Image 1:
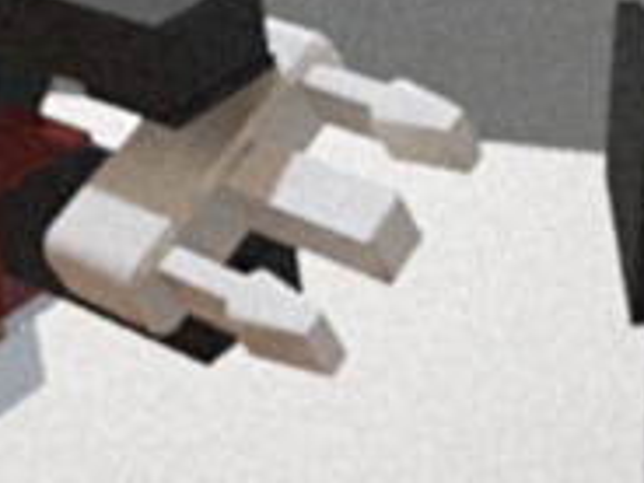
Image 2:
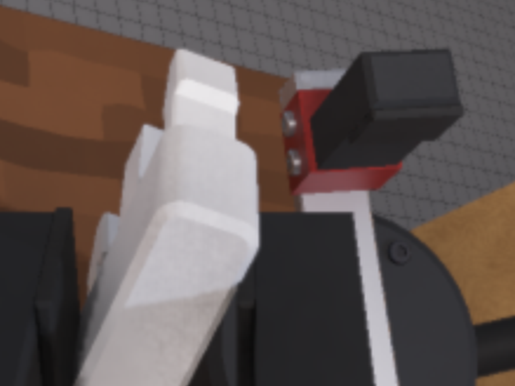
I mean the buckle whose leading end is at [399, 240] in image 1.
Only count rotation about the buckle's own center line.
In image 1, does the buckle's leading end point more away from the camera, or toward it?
Toward

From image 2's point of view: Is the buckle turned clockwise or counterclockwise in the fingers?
Clockwise

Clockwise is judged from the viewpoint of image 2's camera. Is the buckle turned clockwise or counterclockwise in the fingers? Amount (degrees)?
Clockwise, 22.7°

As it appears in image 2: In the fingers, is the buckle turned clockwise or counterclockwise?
Clockwise

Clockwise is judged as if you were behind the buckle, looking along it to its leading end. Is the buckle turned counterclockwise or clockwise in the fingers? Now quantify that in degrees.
Clockwise, 22.7°
